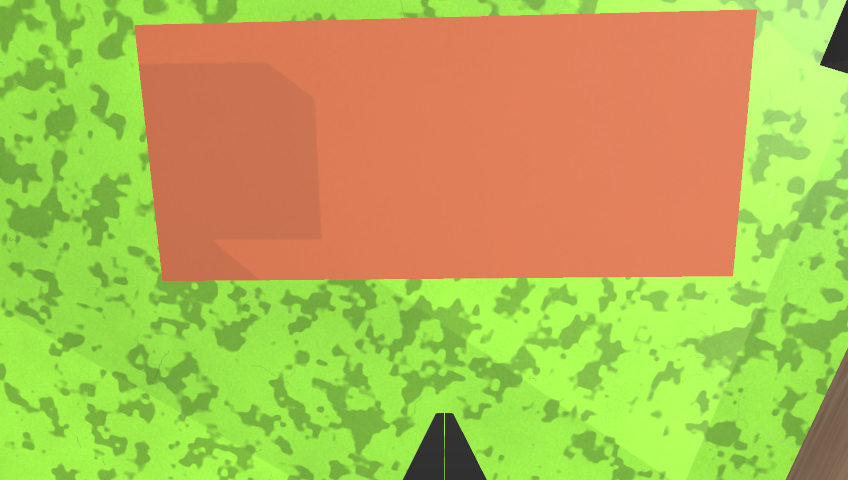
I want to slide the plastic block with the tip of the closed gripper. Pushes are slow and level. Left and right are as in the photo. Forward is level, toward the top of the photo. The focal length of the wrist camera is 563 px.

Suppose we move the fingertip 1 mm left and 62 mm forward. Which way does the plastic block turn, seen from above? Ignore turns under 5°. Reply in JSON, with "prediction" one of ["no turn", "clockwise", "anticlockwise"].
{"prediction": "no turn"}
